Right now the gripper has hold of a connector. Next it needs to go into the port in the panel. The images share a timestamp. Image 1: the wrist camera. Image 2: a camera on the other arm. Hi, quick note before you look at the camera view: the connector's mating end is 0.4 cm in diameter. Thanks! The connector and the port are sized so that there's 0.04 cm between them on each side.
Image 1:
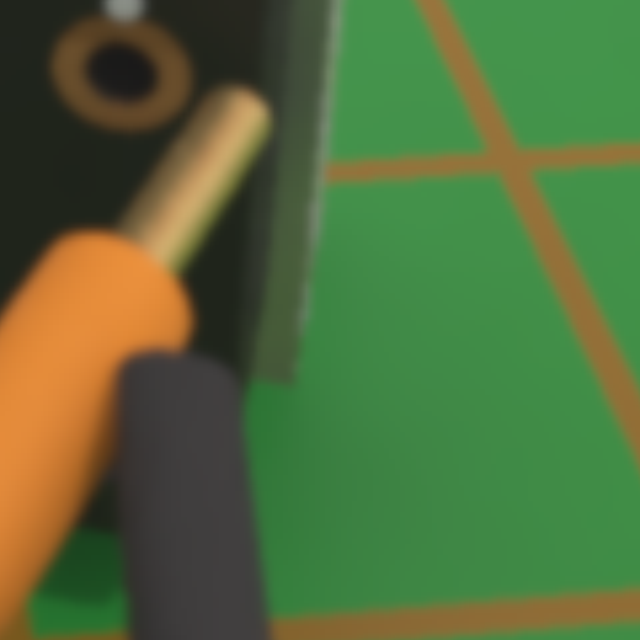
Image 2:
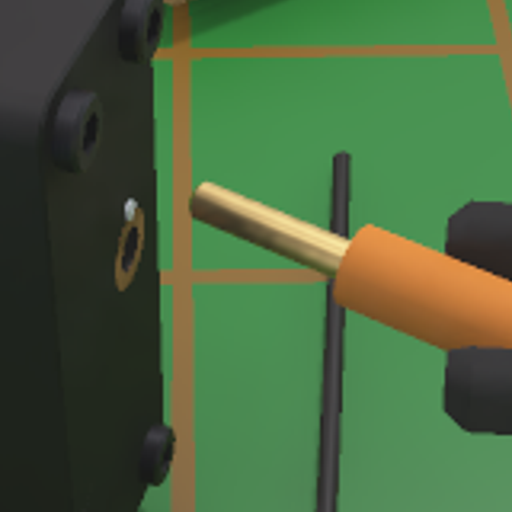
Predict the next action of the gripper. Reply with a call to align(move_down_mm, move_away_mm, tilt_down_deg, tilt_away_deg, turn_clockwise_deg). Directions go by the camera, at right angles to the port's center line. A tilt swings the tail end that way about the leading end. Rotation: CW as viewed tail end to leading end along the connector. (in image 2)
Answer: align(6.3, -4.5, -10, 10, 0)
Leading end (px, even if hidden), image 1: (240, 111)
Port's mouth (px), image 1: (121, 73)
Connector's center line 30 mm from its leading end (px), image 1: (14, 450)
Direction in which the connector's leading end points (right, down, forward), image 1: [0.45, -0.48, 0.76]
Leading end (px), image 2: (195, 198)
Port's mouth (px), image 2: (129, 249)
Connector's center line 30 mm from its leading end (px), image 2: (468, 312)
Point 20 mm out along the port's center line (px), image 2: (327, 292)
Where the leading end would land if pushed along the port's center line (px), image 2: (154, 189)
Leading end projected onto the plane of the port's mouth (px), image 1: (249, 69)
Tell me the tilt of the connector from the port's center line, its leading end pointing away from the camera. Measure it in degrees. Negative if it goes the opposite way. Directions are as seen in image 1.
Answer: -3
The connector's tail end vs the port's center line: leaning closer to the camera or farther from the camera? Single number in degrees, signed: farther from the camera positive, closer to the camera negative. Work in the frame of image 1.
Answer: 3
